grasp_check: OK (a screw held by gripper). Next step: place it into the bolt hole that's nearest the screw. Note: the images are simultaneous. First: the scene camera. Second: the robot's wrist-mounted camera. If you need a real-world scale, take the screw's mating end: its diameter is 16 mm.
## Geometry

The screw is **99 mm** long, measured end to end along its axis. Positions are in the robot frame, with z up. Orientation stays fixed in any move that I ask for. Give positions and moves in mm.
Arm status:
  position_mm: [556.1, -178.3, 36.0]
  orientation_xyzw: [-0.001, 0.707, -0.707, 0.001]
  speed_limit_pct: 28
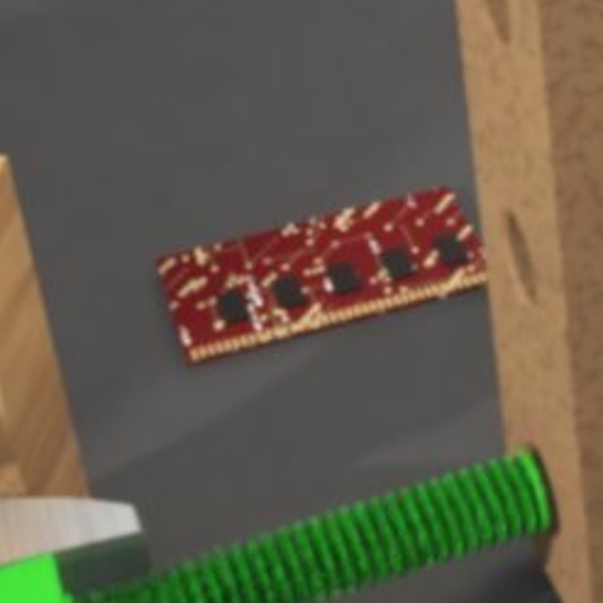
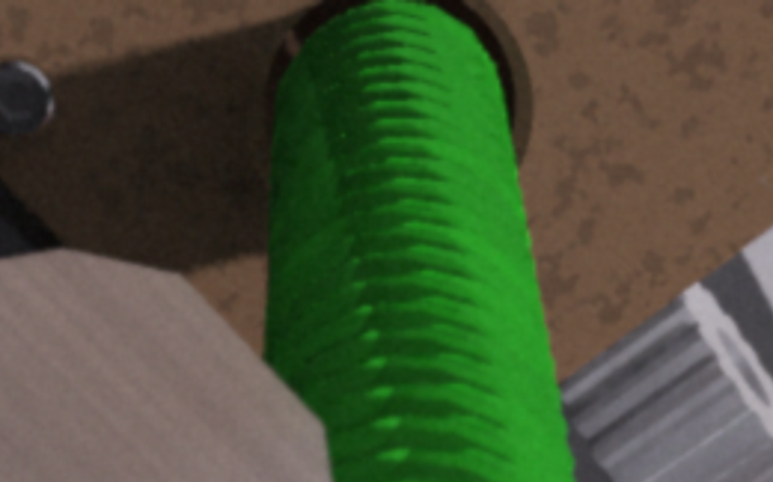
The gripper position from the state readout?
[556.1, -178.3, 36.0]
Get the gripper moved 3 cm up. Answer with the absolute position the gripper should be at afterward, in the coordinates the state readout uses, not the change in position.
[556.1, -178.3, 66.0]
